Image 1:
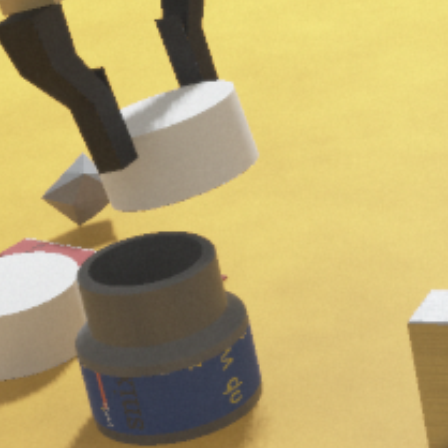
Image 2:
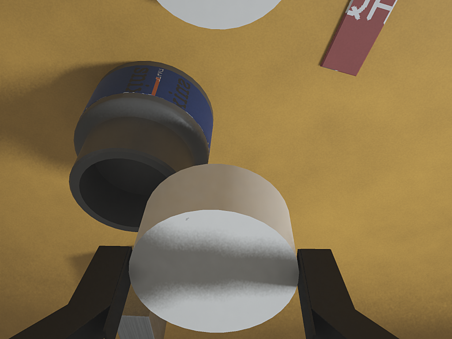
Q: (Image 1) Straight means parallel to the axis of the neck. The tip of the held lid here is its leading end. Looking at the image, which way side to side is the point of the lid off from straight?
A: Right
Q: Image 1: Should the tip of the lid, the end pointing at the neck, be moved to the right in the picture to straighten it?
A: No
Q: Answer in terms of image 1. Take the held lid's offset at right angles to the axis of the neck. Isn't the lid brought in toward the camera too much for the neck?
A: No
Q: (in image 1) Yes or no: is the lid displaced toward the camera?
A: No
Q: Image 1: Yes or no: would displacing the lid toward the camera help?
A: Yes
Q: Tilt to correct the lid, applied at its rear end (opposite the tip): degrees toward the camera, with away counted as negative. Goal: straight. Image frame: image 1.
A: 7.3°
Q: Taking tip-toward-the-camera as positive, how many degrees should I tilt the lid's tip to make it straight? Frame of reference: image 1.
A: -7.3 degrees
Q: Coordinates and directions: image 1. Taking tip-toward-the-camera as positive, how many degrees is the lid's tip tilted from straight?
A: 7.3 degrees
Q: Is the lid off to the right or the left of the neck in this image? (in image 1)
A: The right
